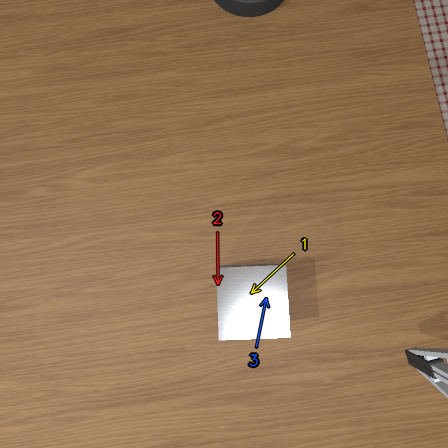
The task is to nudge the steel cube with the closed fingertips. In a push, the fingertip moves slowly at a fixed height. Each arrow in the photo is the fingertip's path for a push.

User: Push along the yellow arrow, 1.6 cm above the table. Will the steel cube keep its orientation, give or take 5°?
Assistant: No.
